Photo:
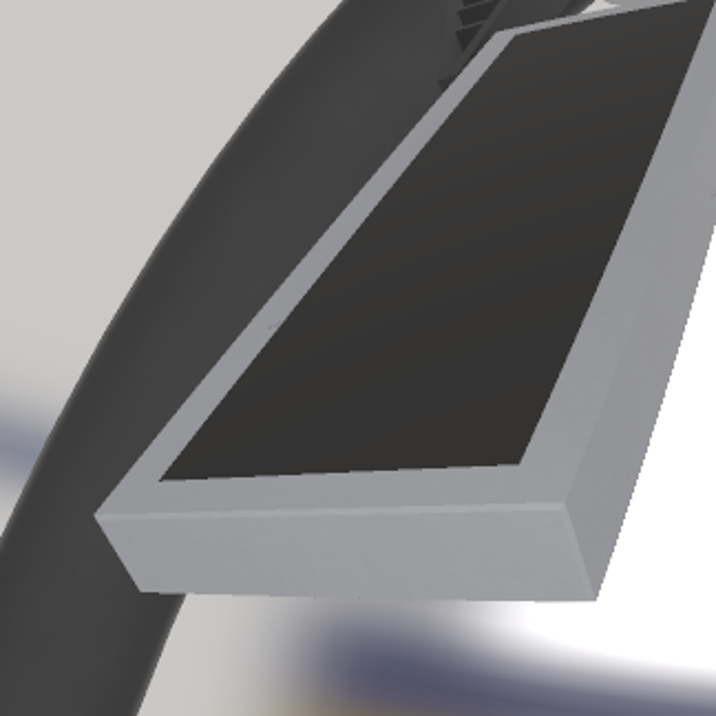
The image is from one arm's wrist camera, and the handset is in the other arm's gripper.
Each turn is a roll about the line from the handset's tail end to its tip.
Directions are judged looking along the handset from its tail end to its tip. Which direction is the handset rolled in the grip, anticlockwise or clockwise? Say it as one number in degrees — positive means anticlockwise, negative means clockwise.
2

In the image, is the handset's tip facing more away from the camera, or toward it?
Toward

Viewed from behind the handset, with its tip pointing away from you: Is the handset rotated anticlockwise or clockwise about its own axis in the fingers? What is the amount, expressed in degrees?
Anticlockwise, 2°

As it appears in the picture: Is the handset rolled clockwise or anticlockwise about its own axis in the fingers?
Clockwise
